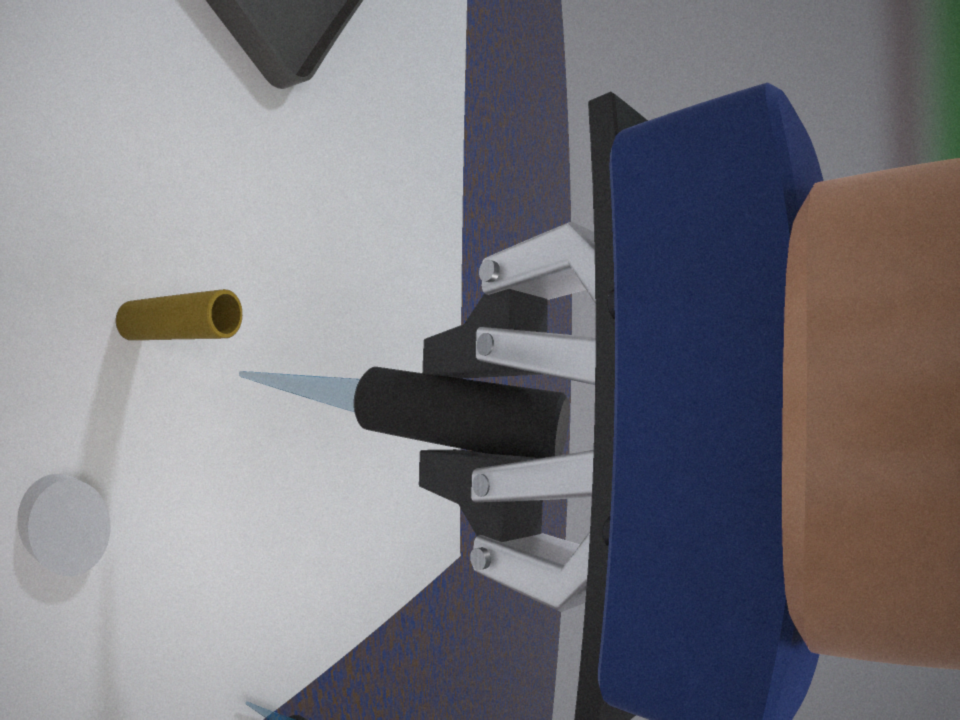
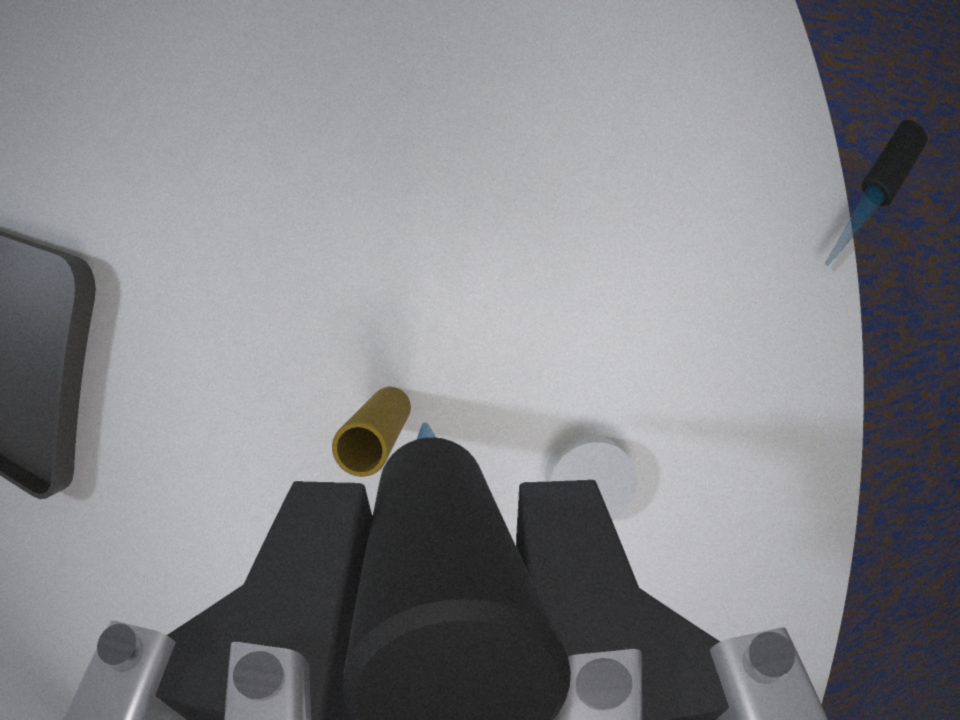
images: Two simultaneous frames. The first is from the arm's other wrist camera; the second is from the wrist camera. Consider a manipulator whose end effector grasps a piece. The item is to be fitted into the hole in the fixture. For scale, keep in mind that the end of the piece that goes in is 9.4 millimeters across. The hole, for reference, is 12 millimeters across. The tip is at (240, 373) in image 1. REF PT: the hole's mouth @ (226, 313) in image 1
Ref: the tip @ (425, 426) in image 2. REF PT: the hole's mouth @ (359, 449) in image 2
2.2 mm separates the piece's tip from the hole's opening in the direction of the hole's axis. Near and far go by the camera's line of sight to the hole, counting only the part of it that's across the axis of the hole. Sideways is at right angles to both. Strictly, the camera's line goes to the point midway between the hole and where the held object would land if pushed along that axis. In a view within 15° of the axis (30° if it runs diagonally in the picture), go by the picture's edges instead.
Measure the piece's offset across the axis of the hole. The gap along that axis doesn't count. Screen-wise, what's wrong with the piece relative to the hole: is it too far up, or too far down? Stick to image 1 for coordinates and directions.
It's too far down on the screen.

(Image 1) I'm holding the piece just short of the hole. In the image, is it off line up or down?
down

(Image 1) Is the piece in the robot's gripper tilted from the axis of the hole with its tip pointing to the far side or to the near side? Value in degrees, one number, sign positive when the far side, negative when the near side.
-1

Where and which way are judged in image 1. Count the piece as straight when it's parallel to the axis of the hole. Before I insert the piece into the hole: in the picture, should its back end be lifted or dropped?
Lifted

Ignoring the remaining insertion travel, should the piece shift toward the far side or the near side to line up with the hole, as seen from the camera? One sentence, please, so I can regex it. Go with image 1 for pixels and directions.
It should shift toward the near side.

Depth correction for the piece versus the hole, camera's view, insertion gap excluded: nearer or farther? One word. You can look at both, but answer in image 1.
nearer
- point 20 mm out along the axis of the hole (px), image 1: (273, 311)
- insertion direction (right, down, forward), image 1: [-0.94, -0.02, 0.35]
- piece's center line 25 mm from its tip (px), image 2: (427, 451)
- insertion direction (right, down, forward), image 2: [-0.03, -0.11, 0.99]
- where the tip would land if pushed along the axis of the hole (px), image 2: (425, 424)
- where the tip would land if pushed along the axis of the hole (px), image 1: (236, 373)
